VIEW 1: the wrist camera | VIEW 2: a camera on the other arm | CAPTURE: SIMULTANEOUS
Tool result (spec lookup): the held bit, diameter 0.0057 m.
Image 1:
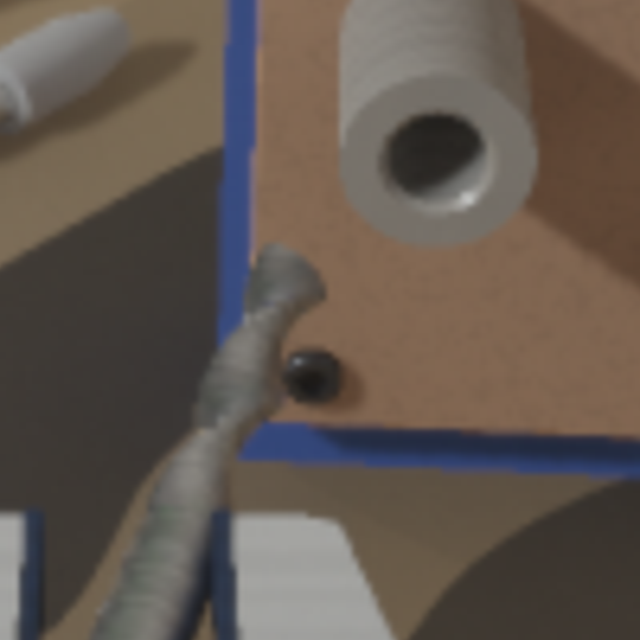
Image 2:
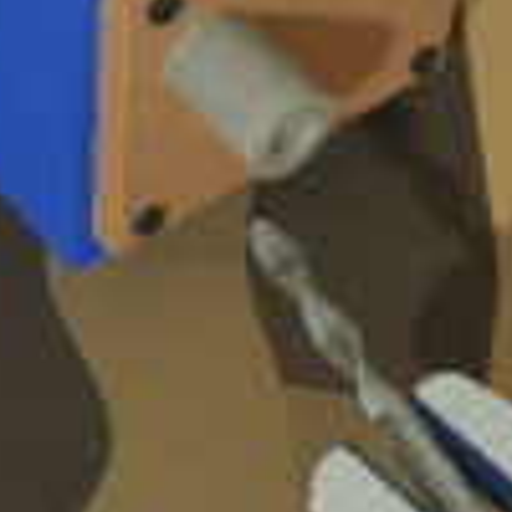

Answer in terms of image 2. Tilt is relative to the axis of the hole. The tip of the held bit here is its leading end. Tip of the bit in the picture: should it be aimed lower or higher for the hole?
lower
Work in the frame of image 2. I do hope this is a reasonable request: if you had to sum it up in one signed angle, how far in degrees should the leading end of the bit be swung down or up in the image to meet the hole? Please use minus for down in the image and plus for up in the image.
-9°
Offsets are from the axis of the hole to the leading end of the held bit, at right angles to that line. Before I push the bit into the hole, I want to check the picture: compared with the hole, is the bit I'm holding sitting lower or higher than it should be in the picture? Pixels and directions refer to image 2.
lower
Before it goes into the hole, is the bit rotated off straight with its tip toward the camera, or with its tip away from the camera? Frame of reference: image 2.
It's rotated with its tip away from the camera.
